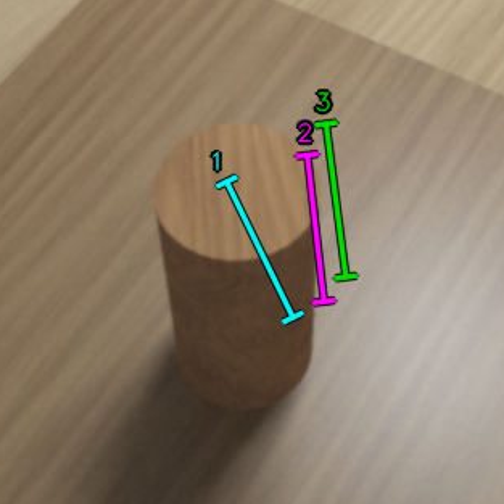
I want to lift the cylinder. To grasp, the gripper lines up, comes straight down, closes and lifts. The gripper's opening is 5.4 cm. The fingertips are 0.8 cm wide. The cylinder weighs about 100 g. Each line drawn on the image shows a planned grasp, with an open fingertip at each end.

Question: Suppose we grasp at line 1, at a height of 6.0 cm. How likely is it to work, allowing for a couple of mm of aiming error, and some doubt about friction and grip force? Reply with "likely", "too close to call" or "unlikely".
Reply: likely
